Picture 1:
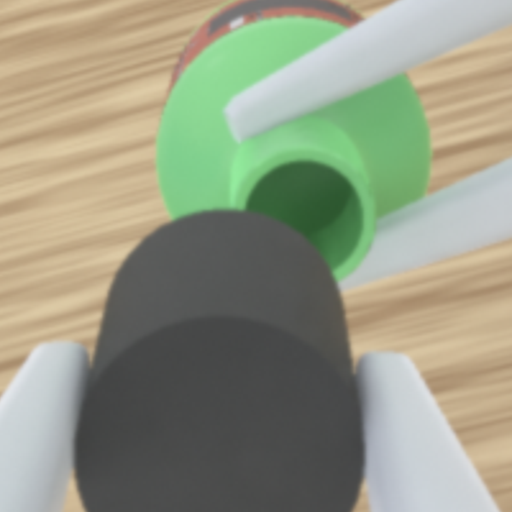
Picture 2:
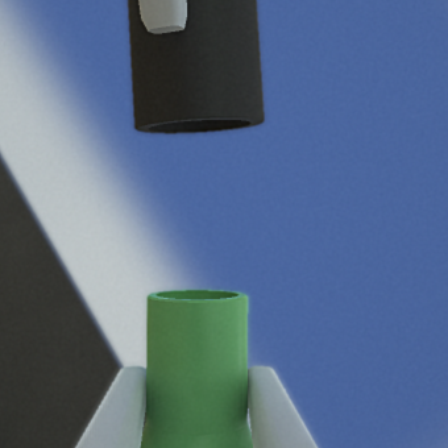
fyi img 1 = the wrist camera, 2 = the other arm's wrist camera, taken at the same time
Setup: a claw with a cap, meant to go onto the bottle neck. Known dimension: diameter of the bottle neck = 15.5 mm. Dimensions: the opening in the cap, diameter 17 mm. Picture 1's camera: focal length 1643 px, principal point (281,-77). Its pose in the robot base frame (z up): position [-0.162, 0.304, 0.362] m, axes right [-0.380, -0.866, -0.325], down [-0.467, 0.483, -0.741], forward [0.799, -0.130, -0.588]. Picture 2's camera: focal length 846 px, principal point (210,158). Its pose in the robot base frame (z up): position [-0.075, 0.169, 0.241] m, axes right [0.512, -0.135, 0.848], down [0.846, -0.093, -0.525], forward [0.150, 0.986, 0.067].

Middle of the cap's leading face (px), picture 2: (199,126)
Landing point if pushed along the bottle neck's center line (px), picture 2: (199,288)
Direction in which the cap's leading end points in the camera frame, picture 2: [0.06, 1.00, -0.07]
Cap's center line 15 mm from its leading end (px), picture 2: (194,36)
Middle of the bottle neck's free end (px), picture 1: (303,219)
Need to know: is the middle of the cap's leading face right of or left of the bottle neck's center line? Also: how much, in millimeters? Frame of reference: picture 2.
0.3 mm right
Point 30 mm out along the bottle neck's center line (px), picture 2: (198,99)
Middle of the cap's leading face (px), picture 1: (224,324)
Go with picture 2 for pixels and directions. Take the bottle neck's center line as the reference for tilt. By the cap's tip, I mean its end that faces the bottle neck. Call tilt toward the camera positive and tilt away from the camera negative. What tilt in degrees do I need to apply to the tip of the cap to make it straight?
-2°
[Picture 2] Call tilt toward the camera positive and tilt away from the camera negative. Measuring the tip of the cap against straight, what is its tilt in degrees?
+2°
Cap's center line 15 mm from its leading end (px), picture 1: (221,395)
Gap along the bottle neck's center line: 26.5 mm
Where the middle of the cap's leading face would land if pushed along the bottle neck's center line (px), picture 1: (227,246)
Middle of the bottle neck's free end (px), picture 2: (197,294)
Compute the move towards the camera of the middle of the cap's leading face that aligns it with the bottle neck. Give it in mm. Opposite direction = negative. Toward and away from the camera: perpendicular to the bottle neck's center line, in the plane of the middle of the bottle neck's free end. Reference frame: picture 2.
8.5
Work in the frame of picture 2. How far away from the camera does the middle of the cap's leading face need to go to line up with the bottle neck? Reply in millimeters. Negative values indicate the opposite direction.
-8.5
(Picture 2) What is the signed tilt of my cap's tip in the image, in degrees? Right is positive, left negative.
4°
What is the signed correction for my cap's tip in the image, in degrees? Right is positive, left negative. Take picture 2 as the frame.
-4°
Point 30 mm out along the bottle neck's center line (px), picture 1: (316,304)
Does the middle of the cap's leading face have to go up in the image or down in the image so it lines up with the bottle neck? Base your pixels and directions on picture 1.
Up
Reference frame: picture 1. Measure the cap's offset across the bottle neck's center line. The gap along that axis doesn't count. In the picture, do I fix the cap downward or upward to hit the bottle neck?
Fix it upward in the picture.
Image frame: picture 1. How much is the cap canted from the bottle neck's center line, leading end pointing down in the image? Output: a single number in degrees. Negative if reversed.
-4
